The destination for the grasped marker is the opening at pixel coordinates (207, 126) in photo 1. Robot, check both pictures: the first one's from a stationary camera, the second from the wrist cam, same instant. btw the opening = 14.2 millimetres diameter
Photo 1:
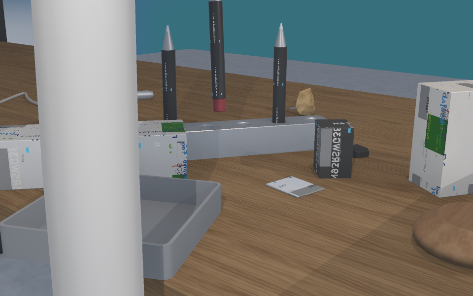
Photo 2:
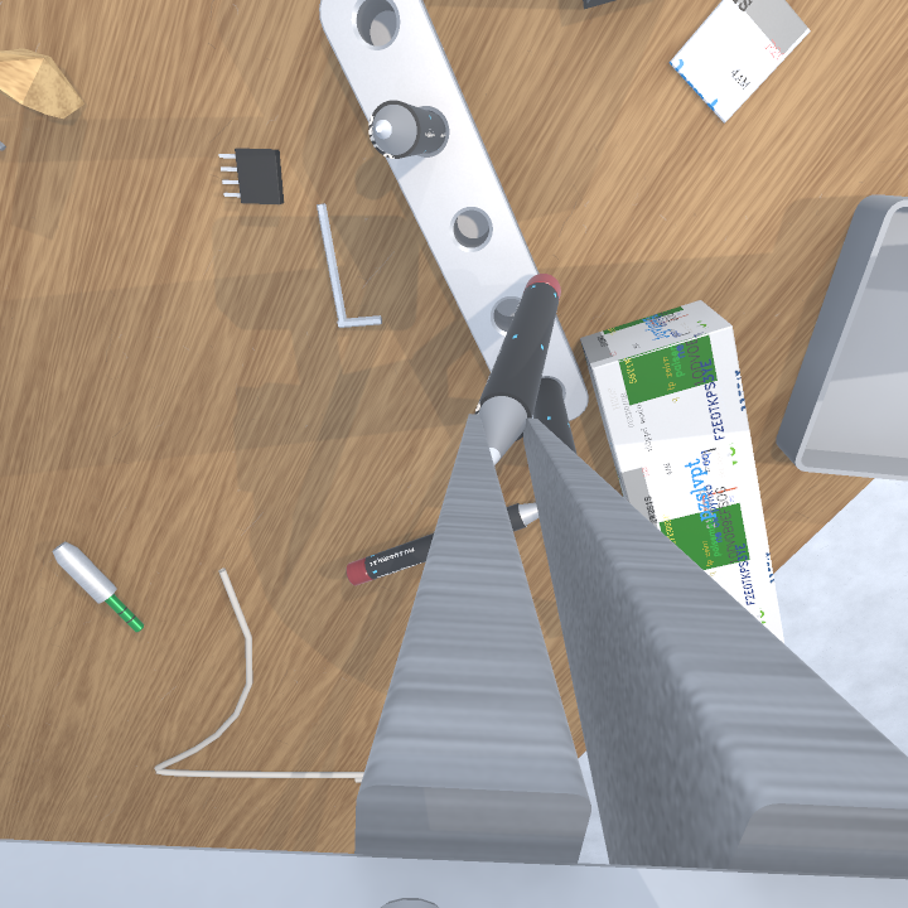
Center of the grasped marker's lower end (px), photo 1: [219, 111]
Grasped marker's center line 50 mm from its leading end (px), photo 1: [217, 60]
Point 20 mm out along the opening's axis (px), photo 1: [207, 106]
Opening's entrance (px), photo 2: [510, 316]
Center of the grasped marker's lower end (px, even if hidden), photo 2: [543, 290]
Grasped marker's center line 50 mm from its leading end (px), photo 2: [528, 336]
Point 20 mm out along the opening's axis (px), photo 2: [511, 329]
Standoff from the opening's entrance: 18.3 mm
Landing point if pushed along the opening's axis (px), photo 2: [540, 280]
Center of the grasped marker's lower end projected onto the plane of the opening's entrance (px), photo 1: [219, 129]

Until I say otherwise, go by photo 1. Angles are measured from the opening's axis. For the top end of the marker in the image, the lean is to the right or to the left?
left

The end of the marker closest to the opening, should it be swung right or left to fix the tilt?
It should be swung left.

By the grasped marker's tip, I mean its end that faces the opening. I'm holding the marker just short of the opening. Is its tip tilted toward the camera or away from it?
Toward the camera.

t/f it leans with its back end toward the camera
false

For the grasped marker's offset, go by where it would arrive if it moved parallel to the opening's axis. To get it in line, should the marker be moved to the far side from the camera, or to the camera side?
To the far side from the camera, 14.3 mm.

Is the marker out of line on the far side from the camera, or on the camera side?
On the camera side, 14.3 mm.
